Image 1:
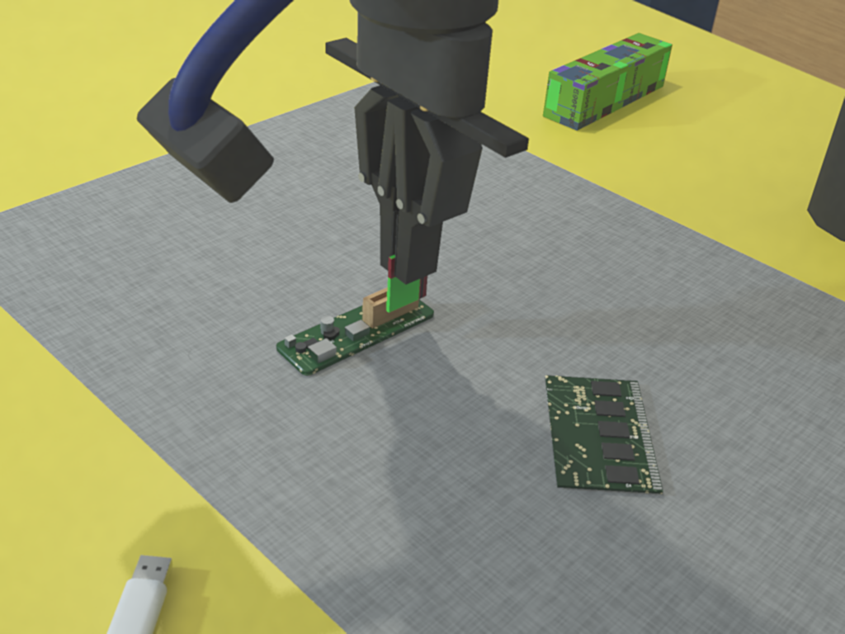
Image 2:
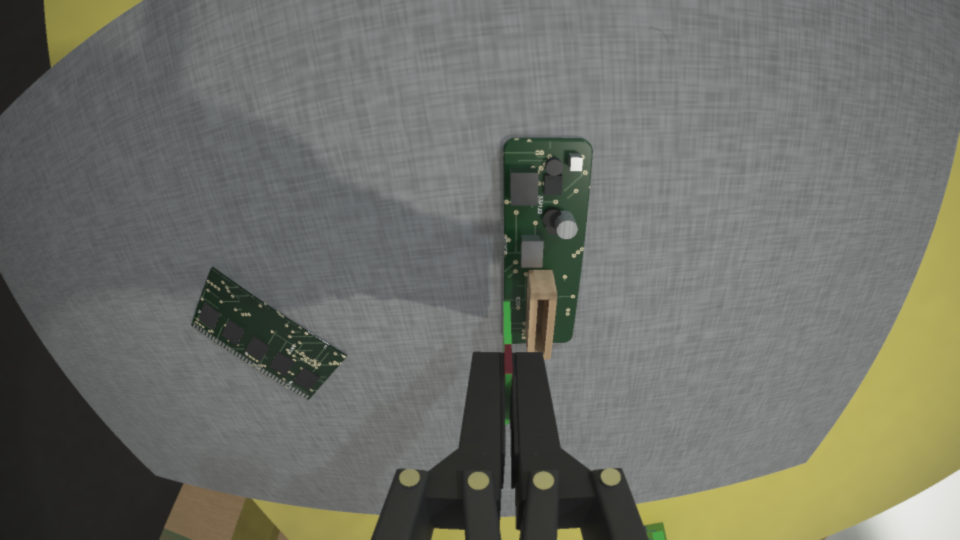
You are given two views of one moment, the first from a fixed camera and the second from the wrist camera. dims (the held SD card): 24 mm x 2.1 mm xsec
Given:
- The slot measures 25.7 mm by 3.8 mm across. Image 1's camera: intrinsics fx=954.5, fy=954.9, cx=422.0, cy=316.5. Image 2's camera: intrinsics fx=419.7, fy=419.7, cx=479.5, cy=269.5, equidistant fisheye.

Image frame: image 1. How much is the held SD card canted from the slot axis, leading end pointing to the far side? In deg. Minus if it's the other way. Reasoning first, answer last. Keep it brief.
Leading end at (406, 303)
10 mm back along its center line: (407, 287)
If it were straight, that would be at (407, 287)
The difference has a component of 0.0 px to the near side
At about 1.17 px/mm, that's 0.0 / 1.17 = 0.0 mm
Its back end leans asin(0.0 / 10) = 0° that way
Answer: 0

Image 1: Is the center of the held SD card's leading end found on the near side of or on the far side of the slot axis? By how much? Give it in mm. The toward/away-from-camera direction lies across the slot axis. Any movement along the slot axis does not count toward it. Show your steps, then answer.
Image 1: leading end at (406, 303), slot at (391, 291)
Image 2: leading end at (506, 328), slot at (541, 328)
Let g be the gap along the axis, d the offset away from image 1's camera, and s the offset to the right in image 1
s ≈ 7.8 mm
In image 1 it looks -5.5 mm out along the axis: 0.81 g + 0.58 d - 0.01 s = -5.5
In image 2 it looks -12.1 mm across the axis (right is positive): 0.65 d - 0.76 s = -12.1
Solving: g = 0.1 mm, d = -9.5 mm
Answer: 9.5 mm to the near side

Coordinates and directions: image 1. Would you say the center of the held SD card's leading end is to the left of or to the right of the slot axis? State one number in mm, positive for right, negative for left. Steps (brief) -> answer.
Leading end at (406, 303), slot at (391, 291)
Gap along the axis ≈ 0.2 mm
Pushed straight in, it lands at (406, 303)
Its miss has a component of 15.4 px right
Scale that way ≈ 1.98 px/mm
Offset = 15.4 / 1.98 = 7.8 mm
Answer: 7.8
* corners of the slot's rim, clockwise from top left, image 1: (369, 298), (408, 281), (413, 285), (374, 302)
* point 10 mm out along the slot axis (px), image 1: (392, 275)
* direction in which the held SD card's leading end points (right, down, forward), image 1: [-0.06, 0.79, 0.60]
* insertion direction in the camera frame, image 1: [-0.06, 0.79, 0.60]
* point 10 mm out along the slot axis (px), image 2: (543, 348)
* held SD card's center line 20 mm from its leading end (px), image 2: (506, 371)
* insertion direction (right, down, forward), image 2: [0.03, -0.55, 0.83]
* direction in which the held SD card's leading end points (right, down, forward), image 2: [0.03, -0.55, 0.83]
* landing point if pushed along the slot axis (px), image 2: (506, 328)

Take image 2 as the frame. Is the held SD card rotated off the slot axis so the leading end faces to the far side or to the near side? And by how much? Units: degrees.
0°
